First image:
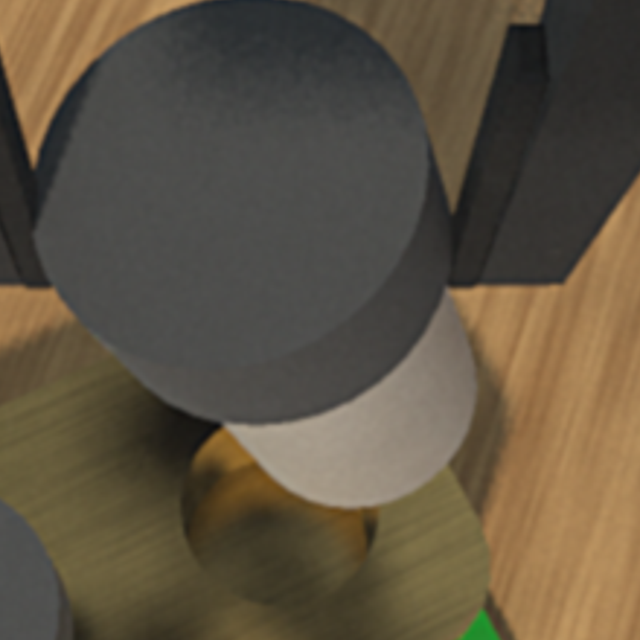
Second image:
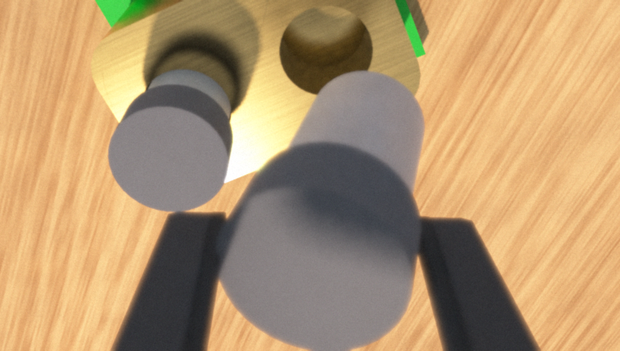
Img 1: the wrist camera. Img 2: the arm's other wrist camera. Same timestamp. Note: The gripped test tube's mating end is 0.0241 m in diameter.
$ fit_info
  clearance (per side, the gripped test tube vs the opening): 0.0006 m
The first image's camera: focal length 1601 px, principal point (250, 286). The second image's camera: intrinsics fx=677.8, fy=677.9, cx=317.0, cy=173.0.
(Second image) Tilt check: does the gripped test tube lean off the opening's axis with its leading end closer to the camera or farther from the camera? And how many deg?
2° farther
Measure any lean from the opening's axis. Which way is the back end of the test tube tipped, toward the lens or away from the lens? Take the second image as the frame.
Toward the lens
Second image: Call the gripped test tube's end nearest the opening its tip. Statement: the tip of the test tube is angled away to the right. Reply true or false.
true
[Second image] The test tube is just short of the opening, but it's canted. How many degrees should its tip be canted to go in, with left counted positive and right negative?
+14°
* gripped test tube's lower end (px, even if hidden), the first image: (357, 391)
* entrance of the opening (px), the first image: (279, 506)
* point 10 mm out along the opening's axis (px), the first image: (281, 486)
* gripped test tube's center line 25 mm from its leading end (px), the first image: (305, 307)
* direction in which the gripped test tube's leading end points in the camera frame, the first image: [0.24, 0.35, 0.91]
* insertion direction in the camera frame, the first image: [0.00, 0.37, 0.93]
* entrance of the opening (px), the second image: (326, 52)
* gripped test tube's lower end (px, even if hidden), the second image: (367, 123)
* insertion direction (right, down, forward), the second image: [-0.02, -0.49, 0.87]
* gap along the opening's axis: 46 mm
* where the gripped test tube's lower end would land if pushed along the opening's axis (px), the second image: (351, 51)
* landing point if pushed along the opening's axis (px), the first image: (334, 502)
